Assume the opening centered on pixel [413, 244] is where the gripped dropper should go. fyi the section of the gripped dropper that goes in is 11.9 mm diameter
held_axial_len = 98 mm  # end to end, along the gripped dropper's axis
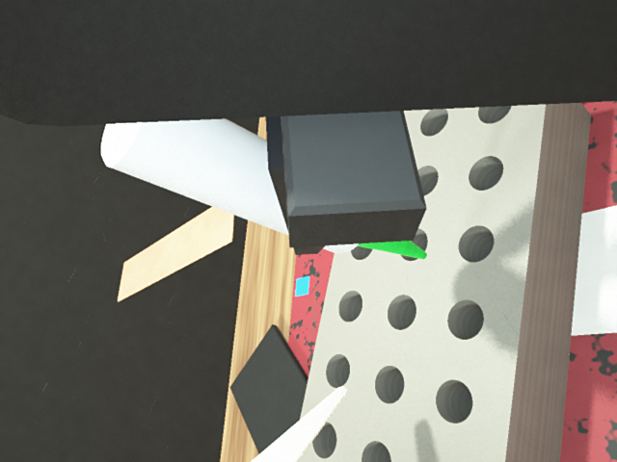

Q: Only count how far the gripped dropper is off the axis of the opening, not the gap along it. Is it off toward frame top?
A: No
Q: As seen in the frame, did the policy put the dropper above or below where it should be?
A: Below
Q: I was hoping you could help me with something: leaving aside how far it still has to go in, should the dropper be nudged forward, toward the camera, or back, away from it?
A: back
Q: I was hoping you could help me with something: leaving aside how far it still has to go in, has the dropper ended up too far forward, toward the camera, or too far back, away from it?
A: forward
